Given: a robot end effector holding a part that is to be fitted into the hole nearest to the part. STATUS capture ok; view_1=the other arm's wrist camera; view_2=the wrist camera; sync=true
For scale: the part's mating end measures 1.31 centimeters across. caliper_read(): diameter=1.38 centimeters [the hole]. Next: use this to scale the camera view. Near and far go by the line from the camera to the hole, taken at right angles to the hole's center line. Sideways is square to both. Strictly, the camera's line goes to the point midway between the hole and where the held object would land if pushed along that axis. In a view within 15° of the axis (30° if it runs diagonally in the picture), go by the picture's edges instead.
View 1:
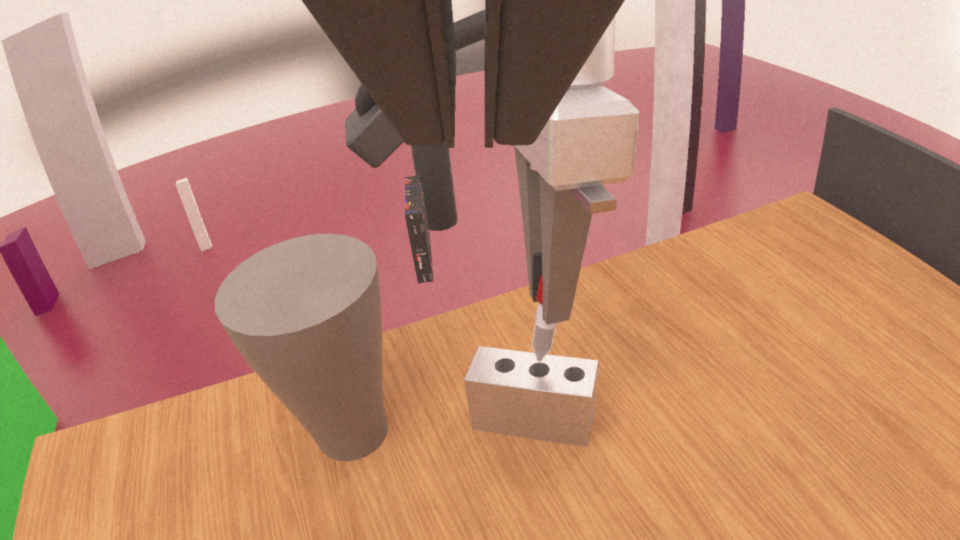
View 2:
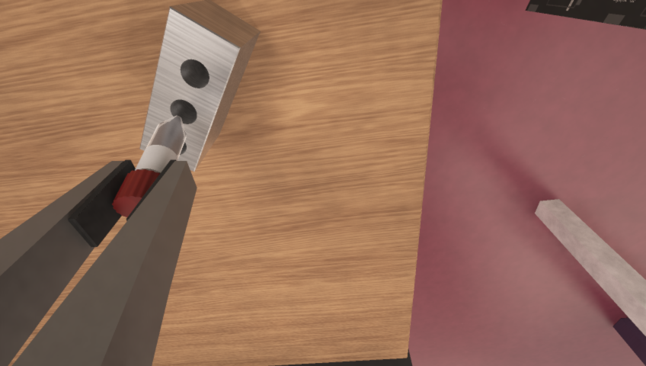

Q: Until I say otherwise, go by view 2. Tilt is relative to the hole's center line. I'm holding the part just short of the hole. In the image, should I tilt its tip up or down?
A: Down
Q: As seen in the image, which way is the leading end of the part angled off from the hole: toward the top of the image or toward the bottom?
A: top
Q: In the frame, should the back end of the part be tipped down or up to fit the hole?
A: up
